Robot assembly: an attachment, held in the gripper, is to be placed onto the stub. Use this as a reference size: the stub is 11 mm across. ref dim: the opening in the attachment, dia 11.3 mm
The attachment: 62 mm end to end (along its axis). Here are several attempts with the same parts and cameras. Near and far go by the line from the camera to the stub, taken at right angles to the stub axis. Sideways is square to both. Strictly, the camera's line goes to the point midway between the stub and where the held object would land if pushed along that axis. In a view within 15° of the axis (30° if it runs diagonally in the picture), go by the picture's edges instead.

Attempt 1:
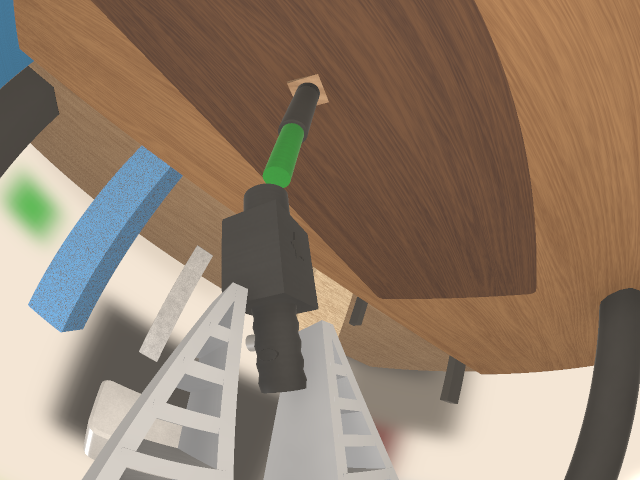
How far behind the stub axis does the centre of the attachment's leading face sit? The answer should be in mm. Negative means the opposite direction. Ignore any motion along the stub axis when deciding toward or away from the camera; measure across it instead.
-1.7
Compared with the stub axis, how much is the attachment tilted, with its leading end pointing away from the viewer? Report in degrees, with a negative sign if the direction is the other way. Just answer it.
-5
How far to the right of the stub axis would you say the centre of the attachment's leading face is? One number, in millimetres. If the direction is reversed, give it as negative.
-1.4
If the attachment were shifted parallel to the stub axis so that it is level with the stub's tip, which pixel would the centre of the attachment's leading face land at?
(274, 173)
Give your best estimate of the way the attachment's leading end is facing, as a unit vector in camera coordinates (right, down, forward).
[-0.15, -0.88, 0.45]

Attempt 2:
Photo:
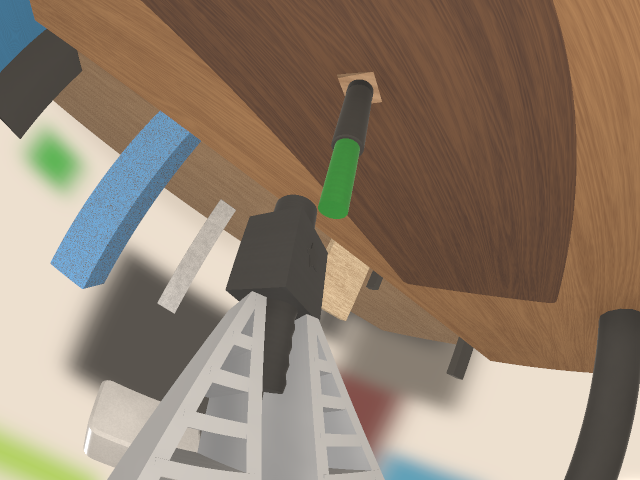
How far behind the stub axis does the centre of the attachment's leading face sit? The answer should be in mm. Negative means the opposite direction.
2.8
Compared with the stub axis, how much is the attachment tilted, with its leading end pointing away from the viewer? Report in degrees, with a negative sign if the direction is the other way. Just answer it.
10
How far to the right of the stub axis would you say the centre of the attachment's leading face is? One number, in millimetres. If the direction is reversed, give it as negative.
-12.7
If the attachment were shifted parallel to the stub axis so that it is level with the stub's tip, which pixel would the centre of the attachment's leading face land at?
(297, 205)
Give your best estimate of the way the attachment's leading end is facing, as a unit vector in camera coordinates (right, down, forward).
[0.11, -0.79, 0.61]

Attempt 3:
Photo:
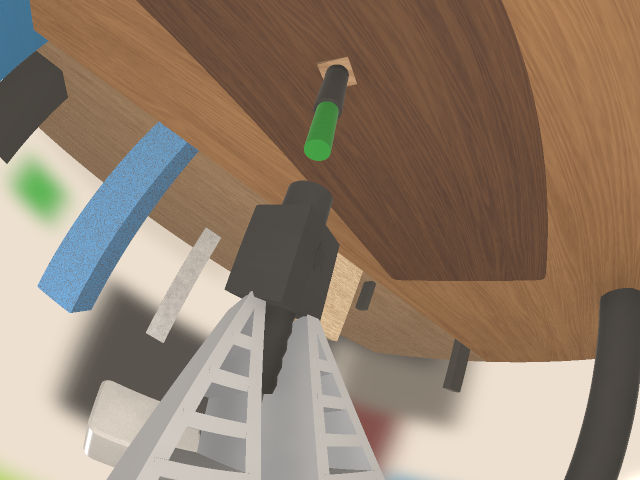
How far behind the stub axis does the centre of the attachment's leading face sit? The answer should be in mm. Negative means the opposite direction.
-2.5
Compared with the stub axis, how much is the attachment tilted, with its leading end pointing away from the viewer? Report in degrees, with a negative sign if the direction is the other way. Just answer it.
-11
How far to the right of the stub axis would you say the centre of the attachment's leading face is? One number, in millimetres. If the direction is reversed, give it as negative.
1.4
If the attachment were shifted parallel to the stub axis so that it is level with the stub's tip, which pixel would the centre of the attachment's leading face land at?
(321, 146)
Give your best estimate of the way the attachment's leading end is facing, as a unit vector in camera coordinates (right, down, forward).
[0.25, -0.89, 0.39]
